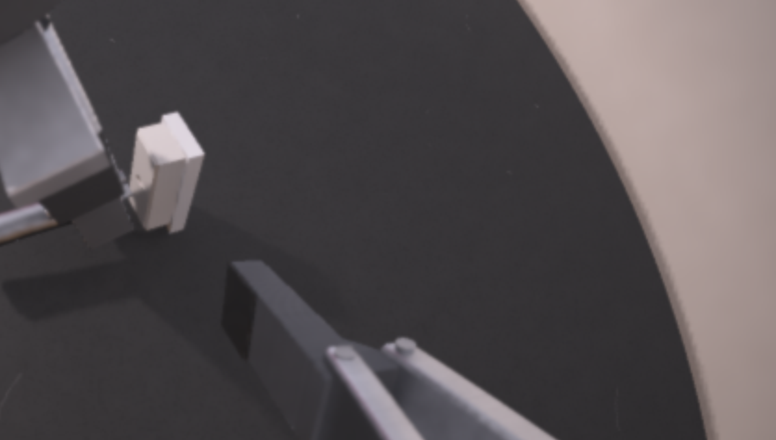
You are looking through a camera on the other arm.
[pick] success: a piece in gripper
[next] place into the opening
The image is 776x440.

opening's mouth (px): [140, 182]
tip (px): [129, 189]
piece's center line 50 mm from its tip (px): [11, 226]
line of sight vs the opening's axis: 71°
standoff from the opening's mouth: 4.3 mm
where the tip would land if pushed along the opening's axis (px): [139, 187]
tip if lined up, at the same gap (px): [130, 184]

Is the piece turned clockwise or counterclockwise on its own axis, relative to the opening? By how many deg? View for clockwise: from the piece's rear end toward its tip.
Unclear from this view: somewhere between 43° clockwise and 10° counterclockwise. A closer look or another angle would help.

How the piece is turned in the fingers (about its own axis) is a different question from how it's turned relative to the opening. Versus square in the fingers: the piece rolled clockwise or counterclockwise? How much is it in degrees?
Can't tell exactly from this view: probably between 20° clockwise and 33° counterclockwise. I'd look again from closer, or from another side.

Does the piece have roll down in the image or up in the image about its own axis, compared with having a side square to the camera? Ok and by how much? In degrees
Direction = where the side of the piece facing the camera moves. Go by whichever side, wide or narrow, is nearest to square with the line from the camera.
Hard to tell from this view: somewhere between 58° up and 5° up. A closer look or another angle would help.

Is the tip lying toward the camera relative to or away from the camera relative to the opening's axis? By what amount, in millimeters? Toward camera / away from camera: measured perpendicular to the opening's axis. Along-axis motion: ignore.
Can't tell exactly from this view: somewhere between 2.0 mm toward and 9.0 mm away. I'd look again from closer, or from another side.
